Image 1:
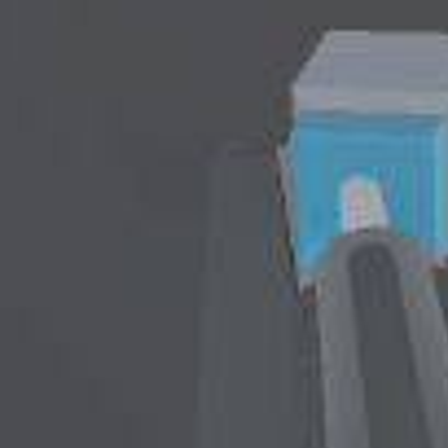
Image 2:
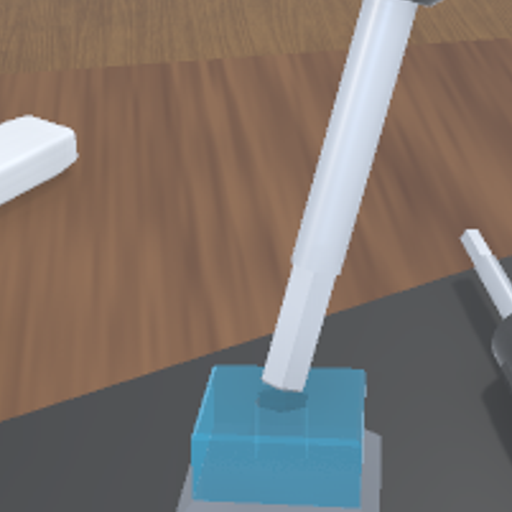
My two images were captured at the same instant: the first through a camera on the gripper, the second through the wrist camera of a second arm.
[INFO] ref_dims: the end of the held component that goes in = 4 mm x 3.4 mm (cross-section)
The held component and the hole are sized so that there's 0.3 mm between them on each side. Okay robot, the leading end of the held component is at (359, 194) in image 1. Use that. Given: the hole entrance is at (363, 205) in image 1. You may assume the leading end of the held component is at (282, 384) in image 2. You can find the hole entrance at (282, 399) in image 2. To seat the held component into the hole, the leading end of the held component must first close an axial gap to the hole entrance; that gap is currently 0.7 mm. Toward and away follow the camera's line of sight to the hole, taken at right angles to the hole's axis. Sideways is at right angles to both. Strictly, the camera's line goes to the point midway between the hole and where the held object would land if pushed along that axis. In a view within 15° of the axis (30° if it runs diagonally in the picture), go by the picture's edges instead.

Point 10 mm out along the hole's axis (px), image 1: (338, 253)
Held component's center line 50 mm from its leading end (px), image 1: (387, 369)
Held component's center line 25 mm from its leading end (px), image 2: (368, 78)
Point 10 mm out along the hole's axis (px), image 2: (281, 283)
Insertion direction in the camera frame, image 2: [0.05, 0.90, 0.43]
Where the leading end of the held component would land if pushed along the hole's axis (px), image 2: (282, 392)
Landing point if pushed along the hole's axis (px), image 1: (361, 191)
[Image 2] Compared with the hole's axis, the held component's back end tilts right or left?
Right
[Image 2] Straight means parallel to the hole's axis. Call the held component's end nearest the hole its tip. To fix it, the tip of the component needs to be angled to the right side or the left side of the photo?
It needs to be angled to the right side.
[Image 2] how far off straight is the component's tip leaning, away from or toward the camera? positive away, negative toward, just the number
-9°
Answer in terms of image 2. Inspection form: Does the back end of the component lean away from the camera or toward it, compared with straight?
The back end leans 9° away from the camera.
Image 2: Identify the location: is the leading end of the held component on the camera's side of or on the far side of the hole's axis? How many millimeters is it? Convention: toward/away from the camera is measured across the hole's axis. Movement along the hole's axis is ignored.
Far side, 1.4 mm
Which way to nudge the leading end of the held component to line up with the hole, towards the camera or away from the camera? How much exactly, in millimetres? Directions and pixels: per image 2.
Towards, 1.4 mm
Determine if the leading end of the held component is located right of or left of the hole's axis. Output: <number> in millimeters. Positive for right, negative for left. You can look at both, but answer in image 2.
0.0
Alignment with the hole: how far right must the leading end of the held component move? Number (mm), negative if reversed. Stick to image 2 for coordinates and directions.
0.0
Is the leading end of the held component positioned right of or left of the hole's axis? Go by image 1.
Left
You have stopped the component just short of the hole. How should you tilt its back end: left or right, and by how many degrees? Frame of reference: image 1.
Left, 8°
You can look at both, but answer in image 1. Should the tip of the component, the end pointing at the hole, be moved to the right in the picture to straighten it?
Yes
